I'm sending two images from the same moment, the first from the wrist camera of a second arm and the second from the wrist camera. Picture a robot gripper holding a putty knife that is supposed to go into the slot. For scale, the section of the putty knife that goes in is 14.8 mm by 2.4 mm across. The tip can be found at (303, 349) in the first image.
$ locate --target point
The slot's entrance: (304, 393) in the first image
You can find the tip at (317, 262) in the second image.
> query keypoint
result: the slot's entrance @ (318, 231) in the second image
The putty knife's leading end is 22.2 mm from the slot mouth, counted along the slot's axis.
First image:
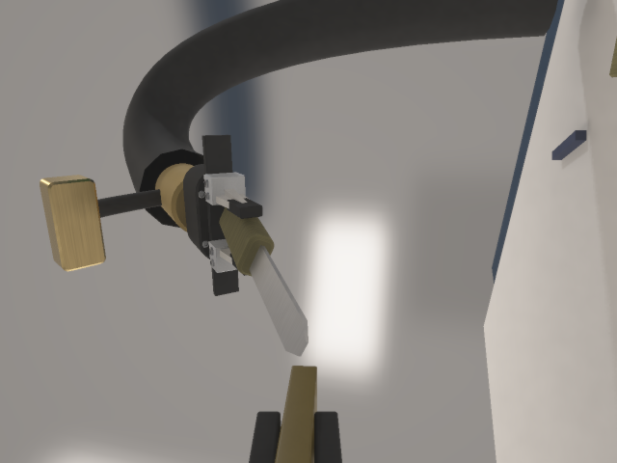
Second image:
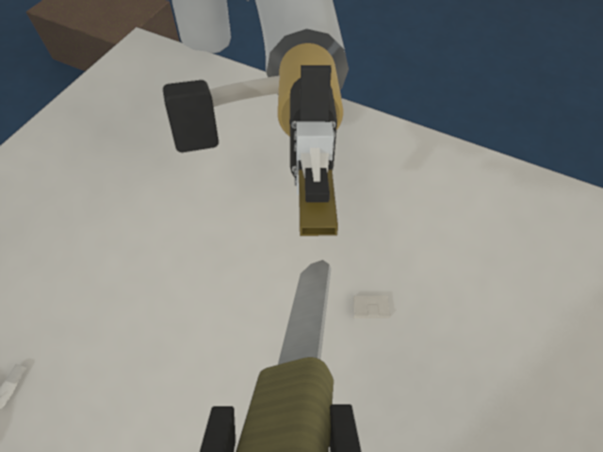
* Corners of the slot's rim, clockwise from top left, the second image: (301, 227), (336, 227), (335, 234), (301, 234)
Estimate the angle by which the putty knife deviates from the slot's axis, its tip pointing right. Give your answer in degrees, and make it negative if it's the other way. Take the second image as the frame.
7
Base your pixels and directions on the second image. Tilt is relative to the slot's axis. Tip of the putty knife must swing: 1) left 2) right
1
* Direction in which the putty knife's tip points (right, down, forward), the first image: [0.34, 0.40, -0.85]
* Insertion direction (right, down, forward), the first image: [-0.06, 0.28, -0.96]
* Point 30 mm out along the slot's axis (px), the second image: (321, 278)
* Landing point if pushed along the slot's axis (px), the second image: (315, 228)
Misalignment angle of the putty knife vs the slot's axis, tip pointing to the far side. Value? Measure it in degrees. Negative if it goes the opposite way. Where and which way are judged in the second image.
24
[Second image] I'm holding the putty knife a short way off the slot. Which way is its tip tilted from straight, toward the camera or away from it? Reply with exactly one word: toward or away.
away
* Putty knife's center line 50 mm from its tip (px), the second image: (305, 328)
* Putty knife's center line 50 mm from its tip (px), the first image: (268, 280)
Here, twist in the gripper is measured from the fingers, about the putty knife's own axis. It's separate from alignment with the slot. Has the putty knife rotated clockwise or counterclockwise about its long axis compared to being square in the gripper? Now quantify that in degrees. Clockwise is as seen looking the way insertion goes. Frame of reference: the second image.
Counterclockwise, 25 deg
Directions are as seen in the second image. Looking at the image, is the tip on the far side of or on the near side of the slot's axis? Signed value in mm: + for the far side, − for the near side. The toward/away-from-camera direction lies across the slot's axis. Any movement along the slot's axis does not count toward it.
-2.3
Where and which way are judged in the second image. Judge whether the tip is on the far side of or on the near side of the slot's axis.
Near side
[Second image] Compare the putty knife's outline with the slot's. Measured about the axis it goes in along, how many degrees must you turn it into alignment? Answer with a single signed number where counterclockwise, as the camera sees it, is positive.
-26 degrees
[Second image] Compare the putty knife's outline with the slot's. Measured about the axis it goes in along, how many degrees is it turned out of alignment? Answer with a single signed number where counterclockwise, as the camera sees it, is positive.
+26 degrees
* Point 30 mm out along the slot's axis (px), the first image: (310, 342)
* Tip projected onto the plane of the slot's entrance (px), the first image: (297, 388)
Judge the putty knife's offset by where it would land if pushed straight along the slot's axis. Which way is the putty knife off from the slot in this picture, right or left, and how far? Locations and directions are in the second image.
Left, 1.7 mm
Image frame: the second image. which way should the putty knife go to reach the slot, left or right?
right
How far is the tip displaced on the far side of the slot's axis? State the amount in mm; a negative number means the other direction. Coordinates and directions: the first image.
-1.6
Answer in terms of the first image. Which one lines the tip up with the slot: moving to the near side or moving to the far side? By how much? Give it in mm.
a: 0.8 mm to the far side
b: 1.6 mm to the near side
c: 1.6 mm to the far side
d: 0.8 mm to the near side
c
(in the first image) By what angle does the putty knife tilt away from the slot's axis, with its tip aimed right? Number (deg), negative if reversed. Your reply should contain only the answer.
24
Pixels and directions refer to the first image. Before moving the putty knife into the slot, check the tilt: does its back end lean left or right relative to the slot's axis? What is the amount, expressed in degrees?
Left, 24 deg
